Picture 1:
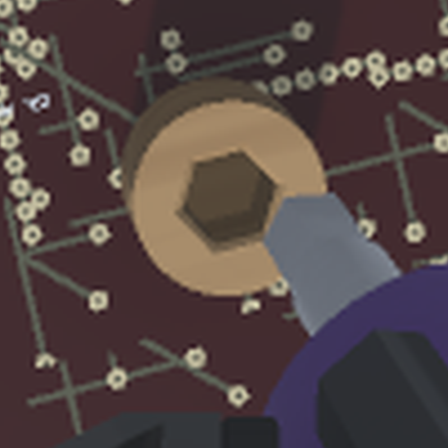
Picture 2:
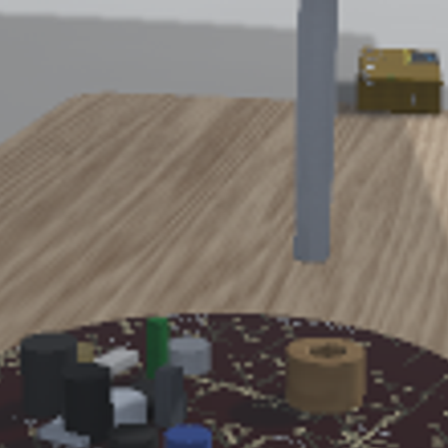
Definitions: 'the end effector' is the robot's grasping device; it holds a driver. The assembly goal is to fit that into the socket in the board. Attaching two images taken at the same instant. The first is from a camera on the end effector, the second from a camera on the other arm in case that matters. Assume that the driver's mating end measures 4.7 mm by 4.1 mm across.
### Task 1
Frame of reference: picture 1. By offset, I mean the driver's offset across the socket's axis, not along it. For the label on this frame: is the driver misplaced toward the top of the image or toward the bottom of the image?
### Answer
Top
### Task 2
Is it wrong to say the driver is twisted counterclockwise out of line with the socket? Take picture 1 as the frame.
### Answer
Yes
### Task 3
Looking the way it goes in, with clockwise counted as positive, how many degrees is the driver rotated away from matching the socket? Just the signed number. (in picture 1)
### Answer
+11
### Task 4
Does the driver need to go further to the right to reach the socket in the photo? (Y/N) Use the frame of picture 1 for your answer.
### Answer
N
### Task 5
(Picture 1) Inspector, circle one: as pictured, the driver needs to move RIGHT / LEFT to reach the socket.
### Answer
Left
